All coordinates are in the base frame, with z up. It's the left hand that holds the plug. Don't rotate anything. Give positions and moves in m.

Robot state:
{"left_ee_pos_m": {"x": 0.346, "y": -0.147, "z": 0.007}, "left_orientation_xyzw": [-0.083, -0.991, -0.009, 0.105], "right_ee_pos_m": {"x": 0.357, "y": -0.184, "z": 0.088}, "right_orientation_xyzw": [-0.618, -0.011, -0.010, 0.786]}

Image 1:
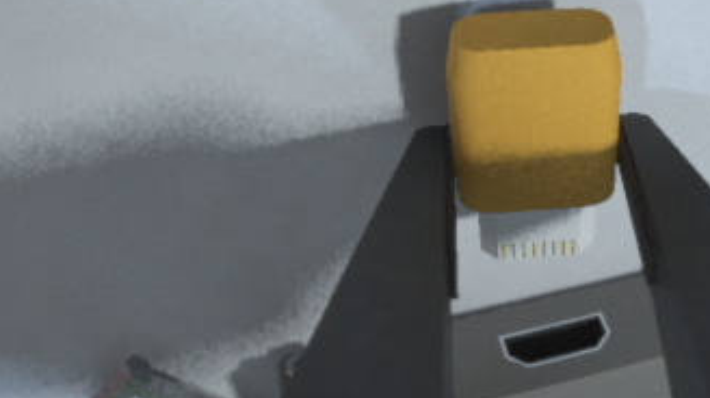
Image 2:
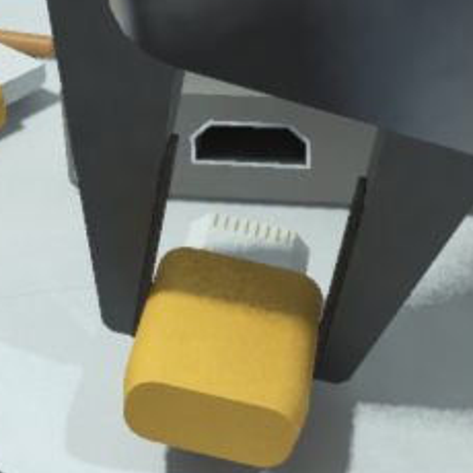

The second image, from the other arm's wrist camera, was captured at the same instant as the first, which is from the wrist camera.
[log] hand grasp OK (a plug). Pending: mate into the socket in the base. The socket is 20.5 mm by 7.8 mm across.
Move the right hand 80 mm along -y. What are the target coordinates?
{"x": 0.357, "y": -0.264, "z": 0.088}
